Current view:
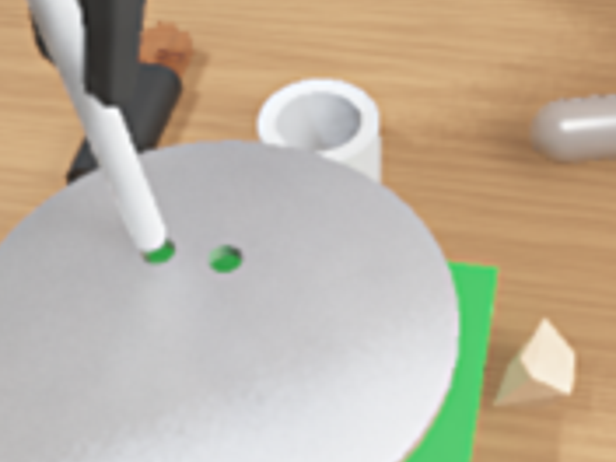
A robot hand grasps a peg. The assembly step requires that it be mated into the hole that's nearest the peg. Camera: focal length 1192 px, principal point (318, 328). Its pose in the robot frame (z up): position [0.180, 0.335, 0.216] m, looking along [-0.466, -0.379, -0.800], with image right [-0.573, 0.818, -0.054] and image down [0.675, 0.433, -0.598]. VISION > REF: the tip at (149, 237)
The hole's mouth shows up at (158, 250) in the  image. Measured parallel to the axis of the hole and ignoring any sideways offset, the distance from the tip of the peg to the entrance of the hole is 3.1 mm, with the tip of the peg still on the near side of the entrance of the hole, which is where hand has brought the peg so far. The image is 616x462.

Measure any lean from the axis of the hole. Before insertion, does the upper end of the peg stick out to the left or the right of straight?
left
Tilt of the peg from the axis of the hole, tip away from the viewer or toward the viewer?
Away
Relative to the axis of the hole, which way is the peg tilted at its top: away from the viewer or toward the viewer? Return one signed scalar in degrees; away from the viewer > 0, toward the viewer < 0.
-11
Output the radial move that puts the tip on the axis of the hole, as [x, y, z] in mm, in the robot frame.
[-0.1, 1.3, 0.0]
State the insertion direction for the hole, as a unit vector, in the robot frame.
[0.00, 0.00, -1.00]
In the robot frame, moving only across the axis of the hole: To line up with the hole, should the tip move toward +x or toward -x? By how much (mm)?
0 mm
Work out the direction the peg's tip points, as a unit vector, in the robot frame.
[-0.18, -0.10, -0.98]
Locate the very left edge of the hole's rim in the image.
(140, 255)
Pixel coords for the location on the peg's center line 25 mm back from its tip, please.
(117, 160)
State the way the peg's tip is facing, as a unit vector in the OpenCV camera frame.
[0.07, 0.41, 0.91]
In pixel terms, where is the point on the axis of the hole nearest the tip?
(155, 239)
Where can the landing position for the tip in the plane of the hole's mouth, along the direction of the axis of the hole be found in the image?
(152, 248)
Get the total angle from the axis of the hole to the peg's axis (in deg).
12
